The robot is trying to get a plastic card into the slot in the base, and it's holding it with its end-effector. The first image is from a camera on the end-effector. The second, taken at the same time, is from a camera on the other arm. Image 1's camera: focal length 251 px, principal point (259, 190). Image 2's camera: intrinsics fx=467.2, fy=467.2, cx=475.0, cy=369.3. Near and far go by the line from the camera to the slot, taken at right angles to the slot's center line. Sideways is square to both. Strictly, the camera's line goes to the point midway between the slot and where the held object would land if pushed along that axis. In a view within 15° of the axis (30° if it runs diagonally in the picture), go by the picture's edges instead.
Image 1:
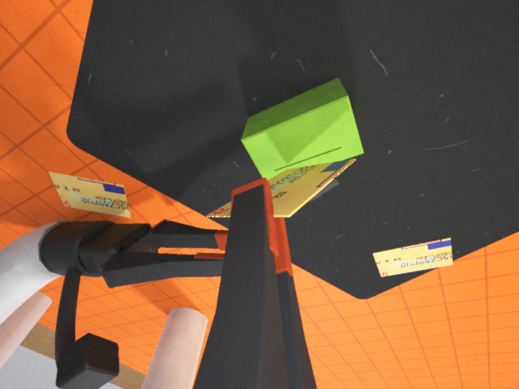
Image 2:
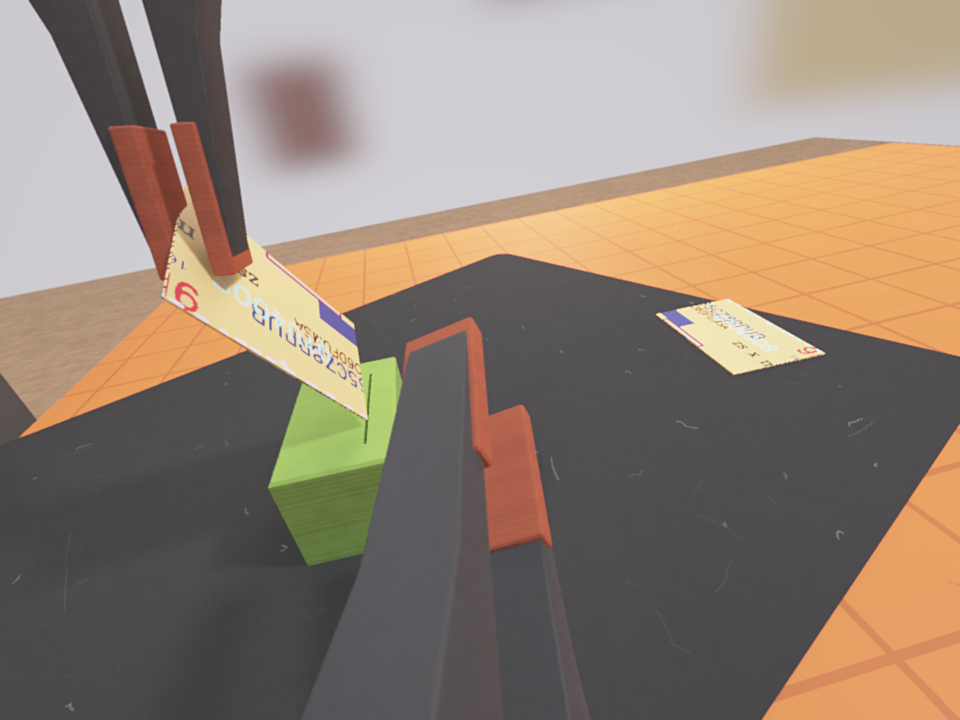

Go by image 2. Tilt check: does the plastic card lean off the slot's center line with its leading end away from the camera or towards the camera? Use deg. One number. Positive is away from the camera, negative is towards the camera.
20
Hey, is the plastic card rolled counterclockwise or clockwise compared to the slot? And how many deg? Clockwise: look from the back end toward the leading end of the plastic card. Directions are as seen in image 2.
1° clockwise
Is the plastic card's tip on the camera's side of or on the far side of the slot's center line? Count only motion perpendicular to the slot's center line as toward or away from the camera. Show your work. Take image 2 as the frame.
Image 2: leading end at (359, 368), slot at (368, 404)
Image 1: leading end at (318, 164), slot at (305, 159)
Let g be the gap along the axis, d the offset away from image 2's camera, and s the offset to the right in image 2
s ≈ 1.3 mm
In image 2 it looks 16.0 mm out along the axis: 0.85 g + 0.52 d = 16.0
In image 1 it looks 8.4 mm across the axis (right is positive): 0.89 d + 0.45 s = 8.4
Solving: g = 13.5 mm, d = 8.8 mm
Answer: far side
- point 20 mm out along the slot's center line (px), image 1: (307, 174)
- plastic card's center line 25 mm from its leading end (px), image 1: (301, 175)
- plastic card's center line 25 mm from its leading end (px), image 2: (319, 339)
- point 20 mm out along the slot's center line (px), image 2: (355, 365)
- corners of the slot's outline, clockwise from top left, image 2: (369, 375), (371, 374), (366, 441), (363, 442)
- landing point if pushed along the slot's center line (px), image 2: (367, 394)
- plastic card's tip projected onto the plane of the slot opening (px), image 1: (316, 155)
